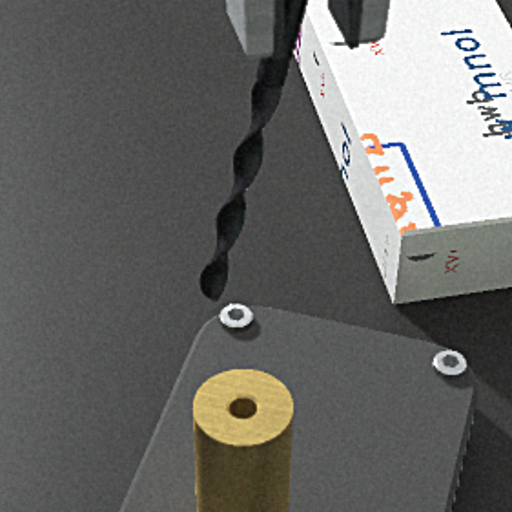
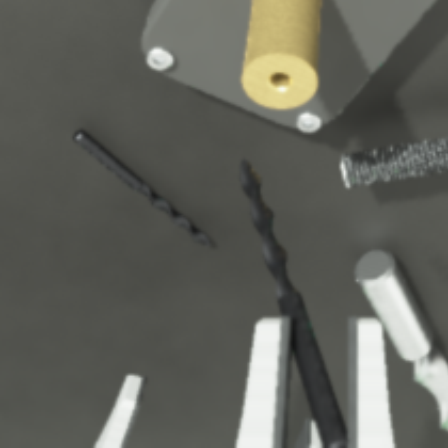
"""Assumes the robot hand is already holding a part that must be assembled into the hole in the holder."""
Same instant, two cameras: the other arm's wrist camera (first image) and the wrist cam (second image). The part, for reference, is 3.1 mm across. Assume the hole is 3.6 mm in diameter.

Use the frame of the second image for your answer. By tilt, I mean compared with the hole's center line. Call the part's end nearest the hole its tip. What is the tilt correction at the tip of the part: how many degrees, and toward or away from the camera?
11° toward the camera

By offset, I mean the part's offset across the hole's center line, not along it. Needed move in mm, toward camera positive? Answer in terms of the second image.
-0.8 mm

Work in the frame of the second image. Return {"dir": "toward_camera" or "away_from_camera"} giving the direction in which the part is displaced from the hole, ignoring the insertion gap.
{"dir": "toward_camera"}

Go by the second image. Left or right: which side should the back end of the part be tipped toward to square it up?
Left

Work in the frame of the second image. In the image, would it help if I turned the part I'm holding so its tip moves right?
Yes

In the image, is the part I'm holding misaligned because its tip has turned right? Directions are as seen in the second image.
No

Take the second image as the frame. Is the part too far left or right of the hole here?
left

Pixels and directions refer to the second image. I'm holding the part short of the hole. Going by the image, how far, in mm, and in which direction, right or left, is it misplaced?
3.8 mm, left
